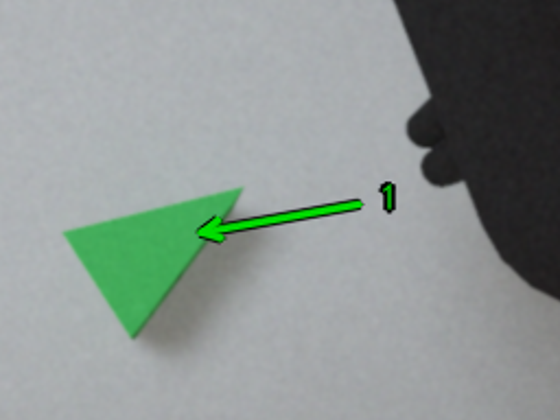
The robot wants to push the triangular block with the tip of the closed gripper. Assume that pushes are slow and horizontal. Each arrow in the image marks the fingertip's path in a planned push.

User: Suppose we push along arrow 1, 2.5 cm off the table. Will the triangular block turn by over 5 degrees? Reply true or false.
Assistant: true
